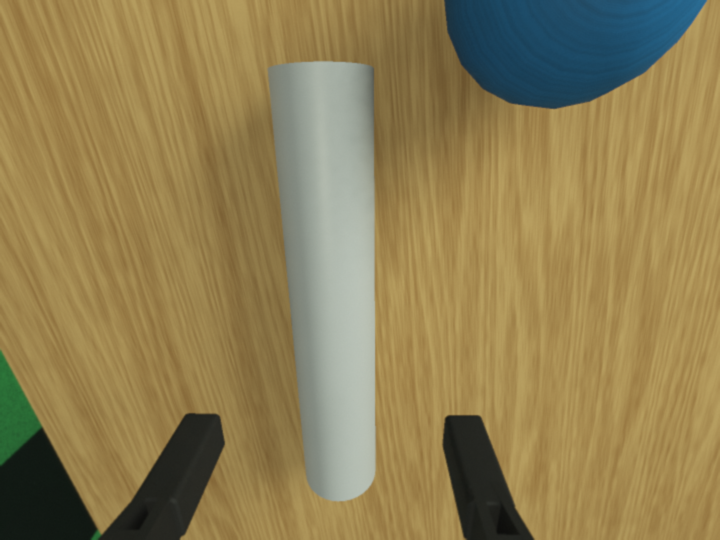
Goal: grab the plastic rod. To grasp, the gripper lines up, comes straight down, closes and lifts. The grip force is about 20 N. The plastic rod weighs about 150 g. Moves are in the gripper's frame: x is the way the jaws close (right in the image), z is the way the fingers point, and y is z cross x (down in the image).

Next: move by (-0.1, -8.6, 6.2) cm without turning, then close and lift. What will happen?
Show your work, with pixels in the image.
Open fingertips: (249, 105) and (425, 103)
Their height above the table: 1.4 cm
Way in: clear.
The fingers overlap it by 2.1 cm from their tips.
Width at the pads: 3.4 cm
Once gripped, the pads press on it head-on.
Weight: about 150 g
Center of mass: (333, 310), 7.9 cm horizontally from the middle of where it's gripped
The pads can hold that.
Answer: It's held firmly, and lifts cleanly.

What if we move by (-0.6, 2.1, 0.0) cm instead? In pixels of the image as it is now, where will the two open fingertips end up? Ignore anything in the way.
(212, 483) and (416, 485)

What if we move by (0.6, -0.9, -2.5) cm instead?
(205, 483) and (498, 486)

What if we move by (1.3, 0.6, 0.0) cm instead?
(272, 446) and (488, 448)

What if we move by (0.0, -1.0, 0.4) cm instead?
(224, 391) and (442, 392)

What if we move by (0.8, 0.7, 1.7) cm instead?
(269, 409) and (458, 410)

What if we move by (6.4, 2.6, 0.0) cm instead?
(441, 498) and (648, 500)

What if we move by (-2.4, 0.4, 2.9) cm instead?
(186, 376) and (358, 377)
